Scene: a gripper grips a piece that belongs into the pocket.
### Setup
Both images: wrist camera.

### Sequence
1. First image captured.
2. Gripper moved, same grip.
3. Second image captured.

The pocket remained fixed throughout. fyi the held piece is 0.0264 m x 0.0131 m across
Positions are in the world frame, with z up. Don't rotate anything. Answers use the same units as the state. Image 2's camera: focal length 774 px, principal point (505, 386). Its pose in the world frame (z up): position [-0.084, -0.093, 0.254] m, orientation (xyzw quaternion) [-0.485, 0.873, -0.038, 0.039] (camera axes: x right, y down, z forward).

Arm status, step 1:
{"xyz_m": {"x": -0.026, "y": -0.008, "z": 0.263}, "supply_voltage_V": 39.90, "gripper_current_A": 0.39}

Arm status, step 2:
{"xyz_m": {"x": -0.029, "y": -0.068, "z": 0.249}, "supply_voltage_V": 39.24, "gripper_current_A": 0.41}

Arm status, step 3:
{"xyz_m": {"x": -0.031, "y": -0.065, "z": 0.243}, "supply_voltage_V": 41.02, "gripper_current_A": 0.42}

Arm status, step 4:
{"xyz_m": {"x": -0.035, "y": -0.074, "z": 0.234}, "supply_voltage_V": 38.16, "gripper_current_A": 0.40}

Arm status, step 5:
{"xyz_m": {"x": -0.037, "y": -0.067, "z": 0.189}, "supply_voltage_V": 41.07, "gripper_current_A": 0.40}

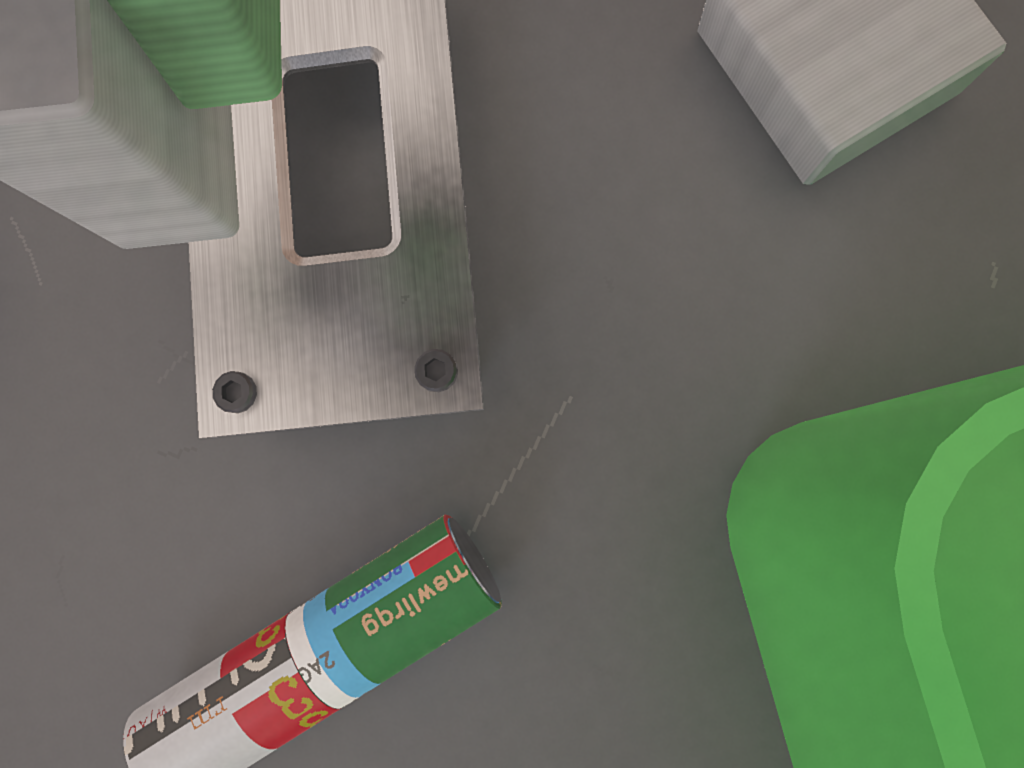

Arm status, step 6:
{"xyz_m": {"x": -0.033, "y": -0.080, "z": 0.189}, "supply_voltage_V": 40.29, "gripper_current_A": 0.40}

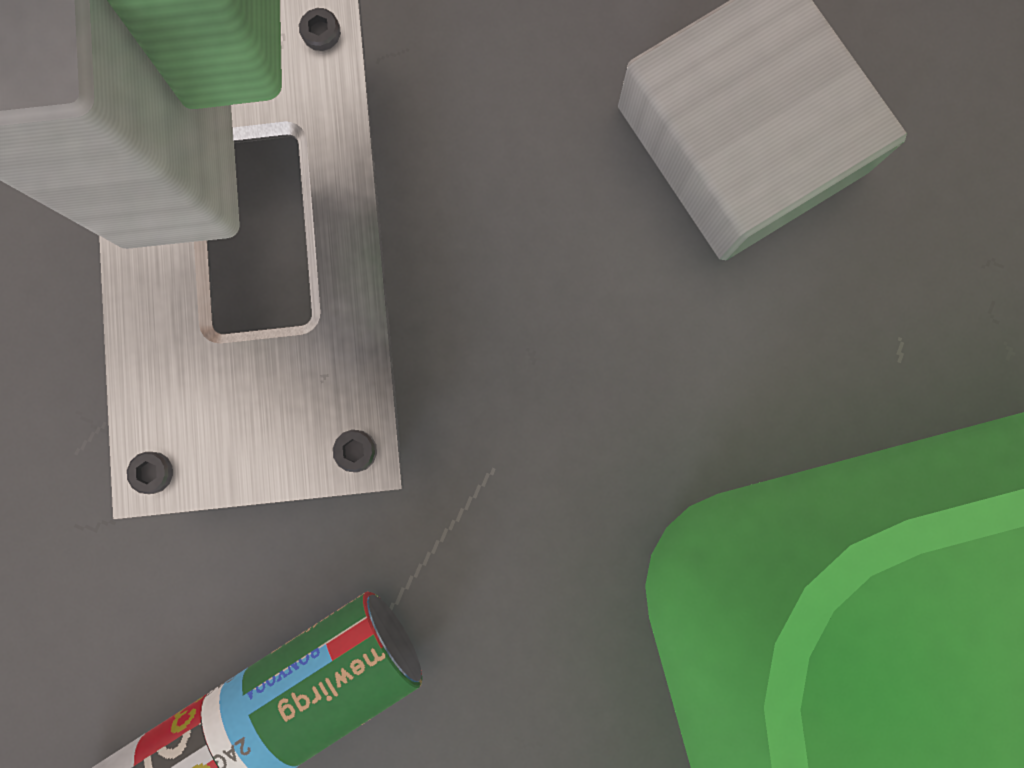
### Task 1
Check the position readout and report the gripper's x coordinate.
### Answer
-0.033

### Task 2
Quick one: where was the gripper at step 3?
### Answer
{"x": -0.031, "y": -0.065, "z": 0.243}
